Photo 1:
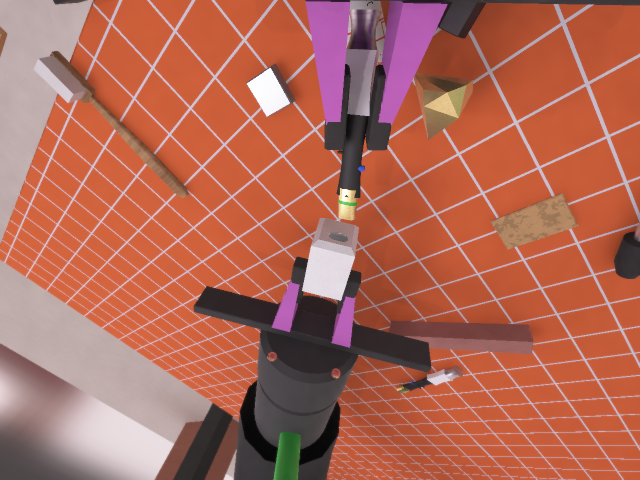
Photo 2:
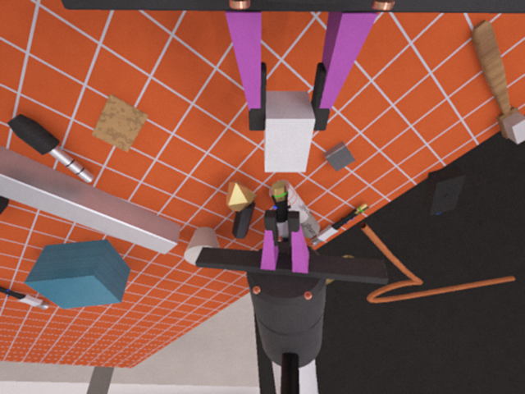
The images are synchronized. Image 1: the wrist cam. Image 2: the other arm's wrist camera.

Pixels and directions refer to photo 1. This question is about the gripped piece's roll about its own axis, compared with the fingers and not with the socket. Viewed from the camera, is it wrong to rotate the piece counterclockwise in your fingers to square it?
No
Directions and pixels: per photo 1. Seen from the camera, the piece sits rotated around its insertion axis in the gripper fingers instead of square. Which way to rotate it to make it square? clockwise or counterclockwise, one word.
counterclockwise
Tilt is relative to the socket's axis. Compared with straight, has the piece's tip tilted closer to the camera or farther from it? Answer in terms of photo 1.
Closer to the camera.
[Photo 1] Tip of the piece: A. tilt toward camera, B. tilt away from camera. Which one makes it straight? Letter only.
B
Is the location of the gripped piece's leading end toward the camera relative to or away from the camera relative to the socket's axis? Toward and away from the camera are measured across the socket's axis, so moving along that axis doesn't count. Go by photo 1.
Toward
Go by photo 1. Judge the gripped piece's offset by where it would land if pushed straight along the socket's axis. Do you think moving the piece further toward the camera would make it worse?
Yes
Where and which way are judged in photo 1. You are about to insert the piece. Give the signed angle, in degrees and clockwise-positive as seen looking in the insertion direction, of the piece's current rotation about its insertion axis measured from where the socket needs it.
+13.3°
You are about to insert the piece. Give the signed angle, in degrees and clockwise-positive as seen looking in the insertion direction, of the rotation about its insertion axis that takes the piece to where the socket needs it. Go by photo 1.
-13.3°
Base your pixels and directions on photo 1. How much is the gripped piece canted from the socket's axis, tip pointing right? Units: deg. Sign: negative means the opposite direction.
8.9
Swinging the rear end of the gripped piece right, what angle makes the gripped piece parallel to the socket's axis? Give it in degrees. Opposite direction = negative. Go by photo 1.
8.9
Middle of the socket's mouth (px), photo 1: (338, 236)
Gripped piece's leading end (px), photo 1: (346, 217)
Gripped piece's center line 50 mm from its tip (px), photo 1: (359, 78)
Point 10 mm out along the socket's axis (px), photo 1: (343, 218)
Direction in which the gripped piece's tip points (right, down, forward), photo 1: [-0.04, 0.87, 0.48]
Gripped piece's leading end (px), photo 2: (278, 185)
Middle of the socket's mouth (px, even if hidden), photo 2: (281, 164)
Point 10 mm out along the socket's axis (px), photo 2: (280, 178)
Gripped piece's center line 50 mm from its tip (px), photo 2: (284, 226)
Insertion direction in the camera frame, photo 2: [0.01, -0.65, -0.76]
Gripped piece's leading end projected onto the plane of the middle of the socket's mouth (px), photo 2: (280, 168)
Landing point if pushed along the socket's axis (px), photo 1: (340, 240)
